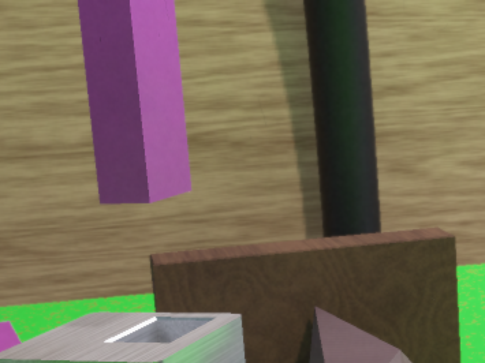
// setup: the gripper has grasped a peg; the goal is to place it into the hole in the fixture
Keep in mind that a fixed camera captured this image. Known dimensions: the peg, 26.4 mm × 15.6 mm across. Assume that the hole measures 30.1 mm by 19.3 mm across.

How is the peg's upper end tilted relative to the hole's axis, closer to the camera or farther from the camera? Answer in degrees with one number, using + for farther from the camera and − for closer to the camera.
0
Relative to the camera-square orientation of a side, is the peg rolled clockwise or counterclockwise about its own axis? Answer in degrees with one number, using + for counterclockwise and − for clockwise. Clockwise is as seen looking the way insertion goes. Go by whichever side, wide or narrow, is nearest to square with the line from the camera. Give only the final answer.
-28
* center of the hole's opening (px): (162, 329)
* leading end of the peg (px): (147, 197)
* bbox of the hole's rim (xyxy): [107, 317, 213, 342]
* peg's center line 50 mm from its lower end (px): (129, 19)
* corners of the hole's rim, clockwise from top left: (107, 341), (156, 317), (213, 318), (168, 342)
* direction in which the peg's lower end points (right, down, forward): [0.05, 0.97, 0.23]
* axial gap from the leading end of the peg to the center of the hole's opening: 39.6 mm
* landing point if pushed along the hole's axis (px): (160, 330)
